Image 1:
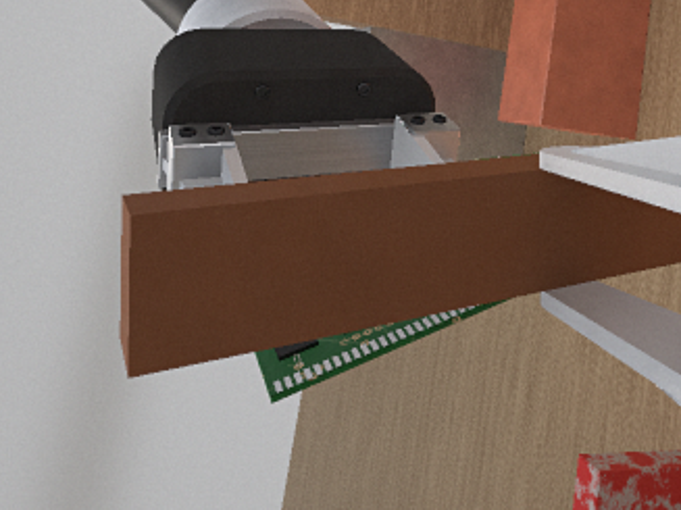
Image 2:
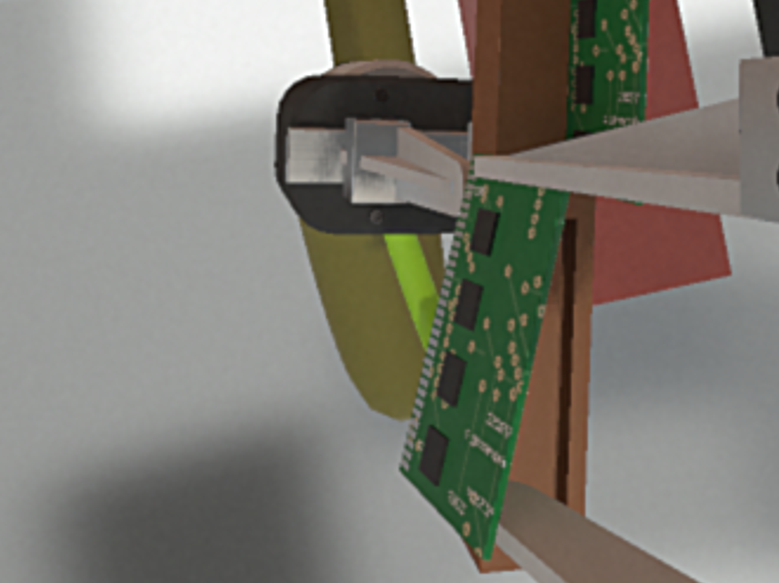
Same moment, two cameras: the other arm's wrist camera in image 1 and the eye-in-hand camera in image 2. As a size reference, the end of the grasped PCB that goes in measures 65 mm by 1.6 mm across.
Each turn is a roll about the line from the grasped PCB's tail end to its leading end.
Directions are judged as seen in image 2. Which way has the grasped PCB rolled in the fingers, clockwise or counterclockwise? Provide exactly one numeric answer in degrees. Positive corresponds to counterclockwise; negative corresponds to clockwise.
-14
